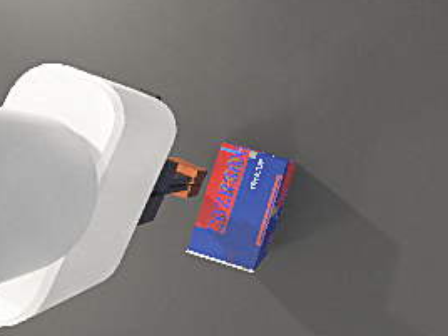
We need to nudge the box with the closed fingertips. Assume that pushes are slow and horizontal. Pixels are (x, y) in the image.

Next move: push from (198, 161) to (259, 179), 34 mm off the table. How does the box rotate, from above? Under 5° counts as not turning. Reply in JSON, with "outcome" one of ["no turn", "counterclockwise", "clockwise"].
{"outcome": "clockwise"}

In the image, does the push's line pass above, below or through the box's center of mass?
Above it

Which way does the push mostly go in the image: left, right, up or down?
right
